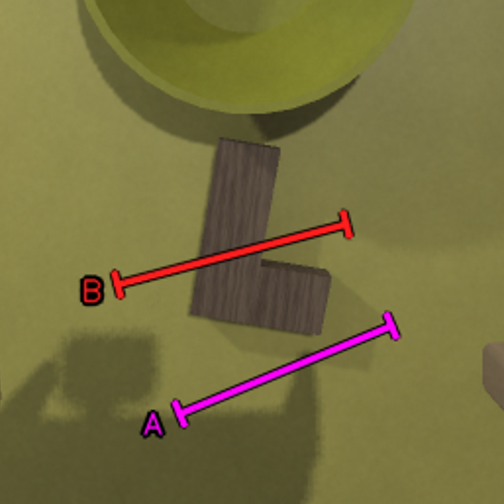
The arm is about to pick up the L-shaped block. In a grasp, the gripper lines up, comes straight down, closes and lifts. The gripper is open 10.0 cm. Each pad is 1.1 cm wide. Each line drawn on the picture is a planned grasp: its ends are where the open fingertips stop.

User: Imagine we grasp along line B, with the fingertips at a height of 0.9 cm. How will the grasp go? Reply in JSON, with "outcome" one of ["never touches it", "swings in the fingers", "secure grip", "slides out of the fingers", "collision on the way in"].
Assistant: {"outcome": "secure grip"}
